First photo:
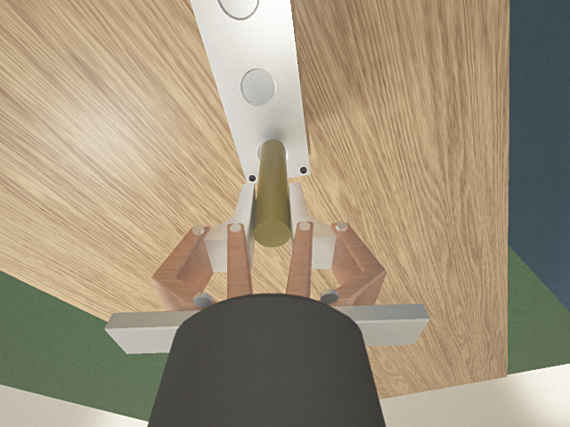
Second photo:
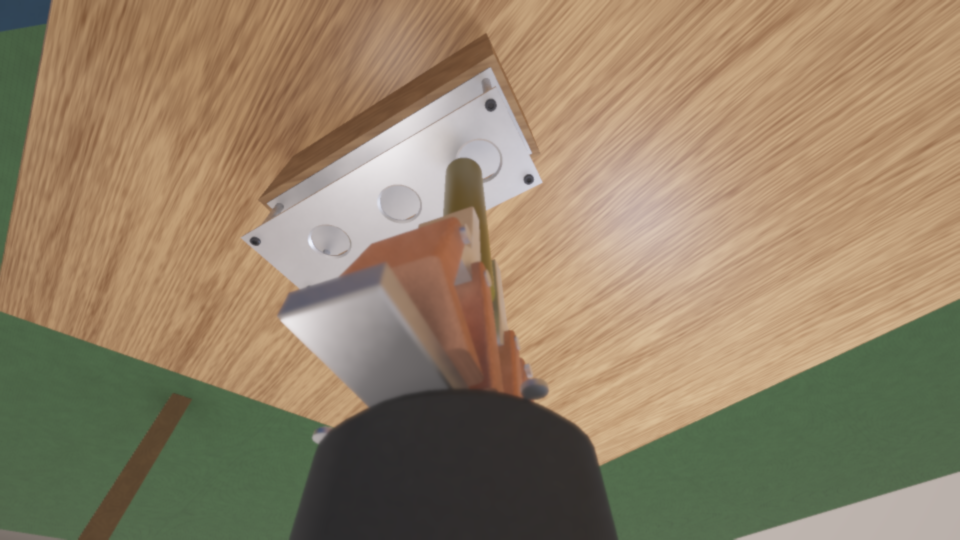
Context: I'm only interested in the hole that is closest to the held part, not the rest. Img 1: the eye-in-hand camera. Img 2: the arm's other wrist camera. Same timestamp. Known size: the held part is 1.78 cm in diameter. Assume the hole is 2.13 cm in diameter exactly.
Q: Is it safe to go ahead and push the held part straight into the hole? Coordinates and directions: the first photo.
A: No. Move the held part 8 mm further from the camera. Then slide it straight in.
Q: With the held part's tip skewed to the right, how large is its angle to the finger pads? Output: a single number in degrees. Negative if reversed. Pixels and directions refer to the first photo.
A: 0
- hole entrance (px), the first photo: (272, 154)
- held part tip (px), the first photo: (273, 151)
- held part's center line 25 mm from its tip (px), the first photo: (273, 169)
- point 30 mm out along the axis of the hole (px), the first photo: (272, 175)
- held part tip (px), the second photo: (463, 175)
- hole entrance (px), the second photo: (479, 161)
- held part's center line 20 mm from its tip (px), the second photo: (464, 195)
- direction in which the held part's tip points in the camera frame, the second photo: [-0.04, -0.63, 0.77]
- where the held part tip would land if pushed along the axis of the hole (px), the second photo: (463, 166)
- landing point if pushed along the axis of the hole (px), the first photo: (273, 144)
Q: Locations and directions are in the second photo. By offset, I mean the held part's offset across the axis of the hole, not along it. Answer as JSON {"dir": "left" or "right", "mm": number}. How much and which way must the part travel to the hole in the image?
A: {"dir": "right", "mm": 8}
